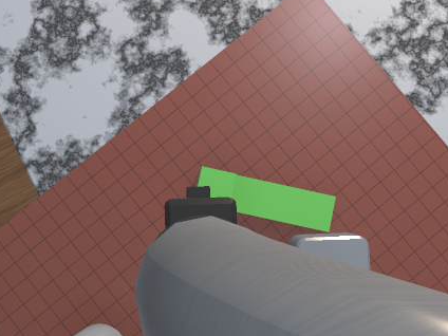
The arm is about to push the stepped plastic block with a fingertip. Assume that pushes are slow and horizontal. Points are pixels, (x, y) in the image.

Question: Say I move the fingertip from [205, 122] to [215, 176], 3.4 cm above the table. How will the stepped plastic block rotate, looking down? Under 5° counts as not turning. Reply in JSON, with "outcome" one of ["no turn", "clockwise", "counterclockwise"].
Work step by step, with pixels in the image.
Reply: In the image, it goes mostly down.
The center of mass is at [244, 195].
The push's line passes left of the center of mass.
Pushing down, left of the center of mass, turns it counterclockwise.
Answer: {"outcome": "counterclockwise"}
